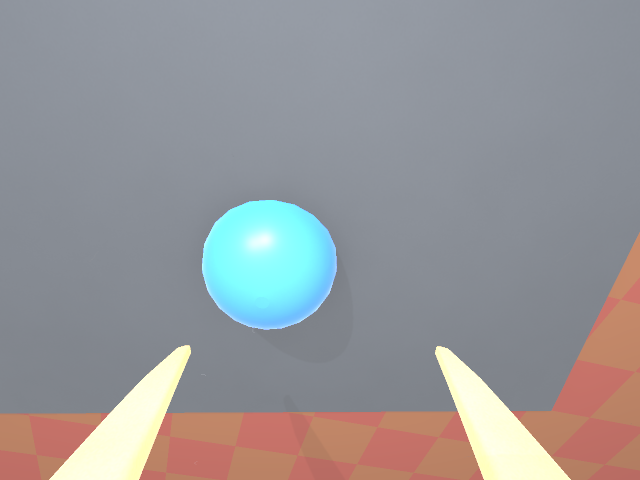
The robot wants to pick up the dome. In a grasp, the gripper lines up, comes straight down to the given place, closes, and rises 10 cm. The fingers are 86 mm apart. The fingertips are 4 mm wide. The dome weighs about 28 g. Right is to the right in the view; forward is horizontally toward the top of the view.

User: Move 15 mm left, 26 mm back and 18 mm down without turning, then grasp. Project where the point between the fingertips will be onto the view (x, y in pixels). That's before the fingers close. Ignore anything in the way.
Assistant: (278, 362)

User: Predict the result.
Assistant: The fingers miss it, and close on air.
